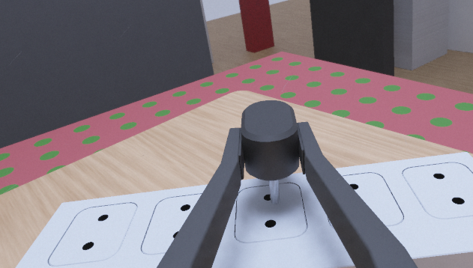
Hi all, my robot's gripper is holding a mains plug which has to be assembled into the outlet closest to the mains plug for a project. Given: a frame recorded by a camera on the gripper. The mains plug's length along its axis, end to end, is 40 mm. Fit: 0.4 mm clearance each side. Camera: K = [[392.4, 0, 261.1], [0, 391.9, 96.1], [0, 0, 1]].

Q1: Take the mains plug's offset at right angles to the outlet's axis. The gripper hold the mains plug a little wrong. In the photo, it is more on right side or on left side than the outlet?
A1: Right side
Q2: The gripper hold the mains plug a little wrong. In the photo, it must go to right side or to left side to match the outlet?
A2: Left side
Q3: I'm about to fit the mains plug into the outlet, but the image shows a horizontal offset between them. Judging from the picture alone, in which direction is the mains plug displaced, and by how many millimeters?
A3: Right, 4 mm.
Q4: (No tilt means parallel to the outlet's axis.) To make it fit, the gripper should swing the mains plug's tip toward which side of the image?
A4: Right
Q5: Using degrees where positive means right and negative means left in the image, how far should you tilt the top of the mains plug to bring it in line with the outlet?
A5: -3°
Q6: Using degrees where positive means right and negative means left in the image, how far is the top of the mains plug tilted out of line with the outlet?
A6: 3°
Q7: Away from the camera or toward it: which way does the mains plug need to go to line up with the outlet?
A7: toward
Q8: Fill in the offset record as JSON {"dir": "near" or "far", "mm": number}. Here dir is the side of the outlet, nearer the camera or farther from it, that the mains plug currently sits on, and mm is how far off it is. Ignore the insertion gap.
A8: {"dir": "far", "mm": 13}
